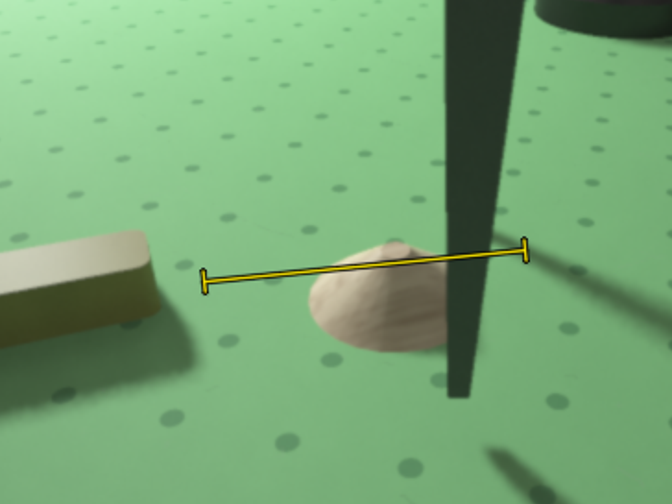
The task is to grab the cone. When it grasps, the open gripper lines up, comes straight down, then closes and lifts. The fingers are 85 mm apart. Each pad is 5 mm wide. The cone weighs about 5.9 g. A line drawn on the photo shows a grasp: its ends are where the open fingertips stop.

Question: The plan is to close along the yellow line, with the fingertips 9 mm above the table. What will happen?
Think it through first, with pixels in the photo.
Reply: Open fingertips: (204, 281) and (525, 250)
Way in: clear.
The fingers overlap it by 6 mm from their tips.
They meet a corner or a slope.
That's too steep for friction to hold.
Answer: It slips out of the fingers as they lift.
